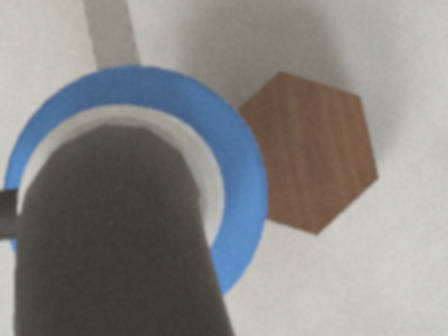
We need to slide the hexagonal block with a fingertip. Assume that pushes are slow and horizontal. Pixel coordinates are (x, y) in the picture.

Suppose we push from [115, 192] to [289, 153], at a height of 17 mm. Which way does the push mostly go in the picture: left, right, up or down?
right

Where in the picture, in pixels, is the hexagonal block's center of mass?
[297, 152]

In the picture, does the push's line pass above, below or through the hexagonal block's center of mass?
Through it

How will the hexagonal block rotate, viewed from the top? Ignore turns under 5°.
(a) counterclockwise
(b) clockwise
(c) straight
c
